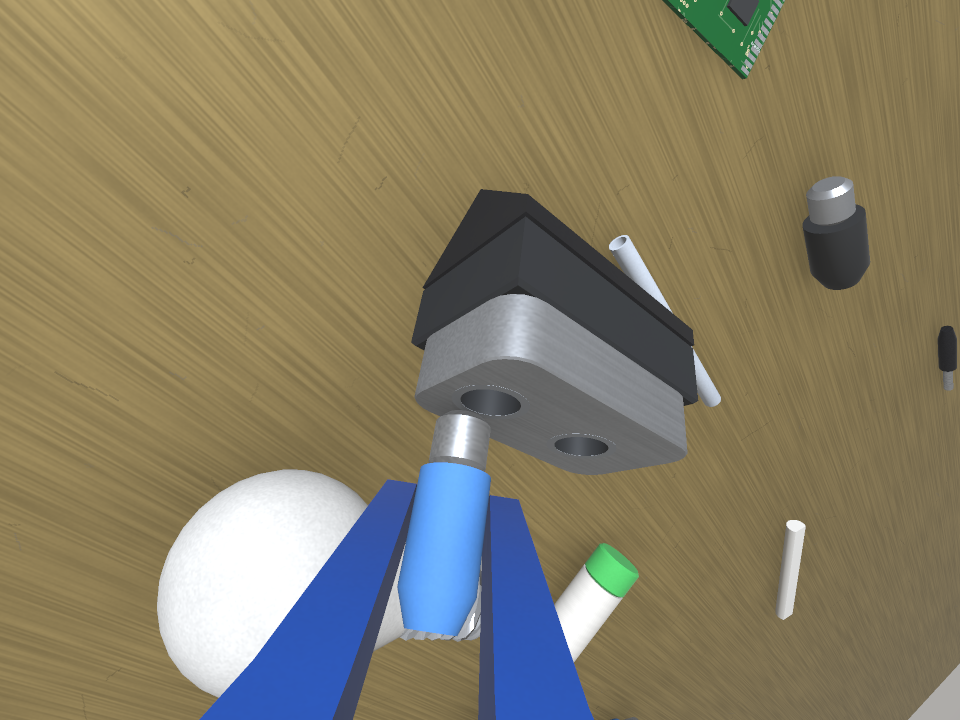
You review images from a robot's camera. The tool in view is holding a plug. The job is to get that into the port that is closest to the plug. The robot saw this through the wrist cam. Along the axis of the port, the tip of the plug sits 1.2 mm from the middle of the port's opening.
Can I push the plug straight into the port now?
No. Move the plug 6 mm right and 8 mm toward the camera. Then guide it straight in.
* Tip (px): (464, 418)
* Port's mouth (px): (490, 403)
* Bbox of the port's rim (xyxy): [460, 389, 520, 415]
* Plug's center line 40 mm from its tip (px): (435, 599)
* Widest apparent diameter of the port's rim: 61 px
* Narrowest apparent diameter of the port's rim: 25 px
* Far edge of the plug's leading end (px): (463, 425)
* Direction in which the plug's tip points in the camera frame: [0.13, -0.86, 0.49]
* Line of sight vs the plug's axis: 68°
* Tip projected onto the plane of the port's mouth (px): (465, 413)
